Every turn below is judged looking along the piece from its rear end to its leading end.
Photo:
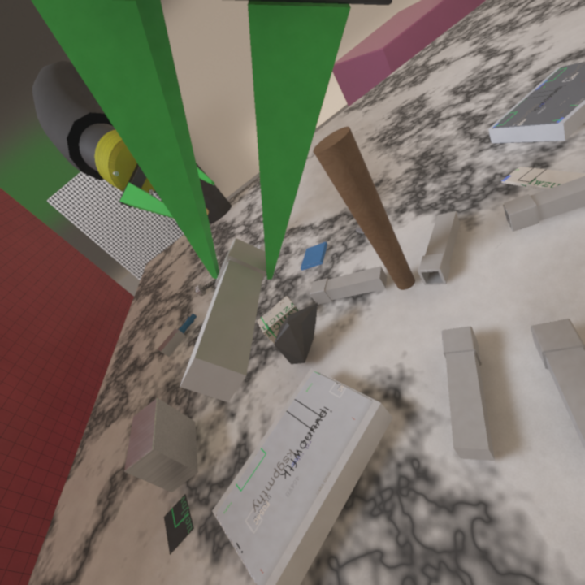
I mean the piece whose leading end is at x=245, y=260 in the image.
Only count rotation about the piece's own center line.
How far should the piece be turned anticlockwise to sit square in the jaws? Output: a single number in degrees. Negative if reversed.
26
